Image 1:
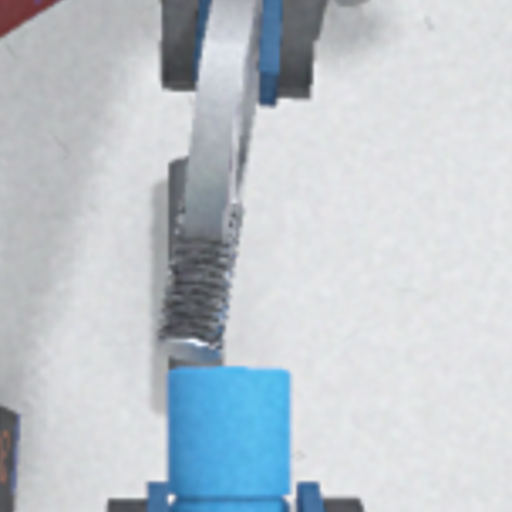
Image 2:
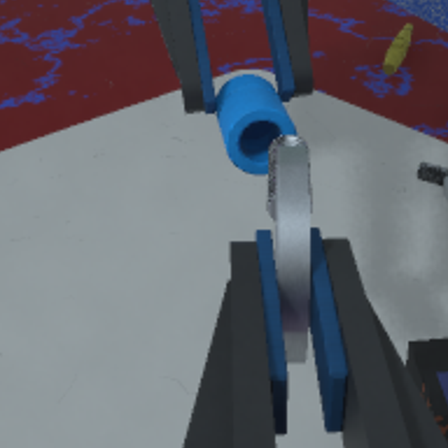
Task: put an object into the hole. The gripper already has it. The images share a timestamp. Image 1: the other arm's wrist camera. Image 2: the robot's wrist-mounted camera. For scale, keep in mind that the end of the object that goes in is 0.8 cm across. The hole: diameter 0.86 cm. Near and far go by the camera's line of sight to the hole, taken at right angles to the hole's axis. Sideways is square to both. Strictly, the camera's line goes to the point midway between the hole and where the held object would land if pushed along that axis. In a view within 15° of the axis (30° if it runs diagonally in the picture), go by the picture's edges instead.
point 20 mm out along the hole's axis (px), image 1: (228, 194)
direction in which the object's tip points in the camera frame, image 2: [0.05, -0.61, 0.79]
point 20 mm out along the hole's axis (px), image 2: (278, 184)

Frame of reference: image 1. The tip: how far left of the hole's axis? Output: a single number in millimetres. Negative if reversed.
4.7
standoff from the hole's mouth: 2.1 mm

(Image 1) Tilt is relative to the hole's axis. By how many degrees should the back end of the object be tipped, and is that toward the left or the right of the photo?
9°, toward the left.

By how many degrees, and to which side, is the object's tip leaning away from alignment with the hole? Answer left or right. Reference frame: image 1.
9 degrees, left
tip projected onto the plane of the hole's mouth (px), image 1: (187, 370)

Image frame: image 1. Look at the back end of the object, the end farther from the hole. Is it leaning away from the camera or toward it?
Away

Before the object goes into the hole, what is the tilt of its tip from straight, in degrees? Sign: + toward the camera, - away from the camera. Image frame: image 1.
+12°
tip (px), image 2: (288, 150)
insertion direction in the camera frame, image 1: [0.00, 1.00, -0.03]
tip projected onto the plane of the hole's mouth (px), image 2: (286, 146)
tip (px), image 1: (187, 352)
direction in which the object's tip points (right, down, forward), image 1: [-0.17, 0.96, -0.22]

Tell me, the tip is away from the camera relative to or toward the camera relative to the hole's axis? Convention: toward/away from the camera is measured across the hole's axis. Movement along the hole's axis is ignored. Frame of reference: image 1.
away

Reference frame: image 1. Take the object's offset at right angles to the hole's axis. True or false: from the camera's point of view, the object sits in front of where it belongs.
False
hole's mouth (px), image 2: (262, 142)
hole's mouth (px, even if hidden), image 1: (229, 370)
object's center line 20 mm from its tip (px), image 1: (214, 191)
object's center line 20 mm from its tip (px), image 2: (290, 215)
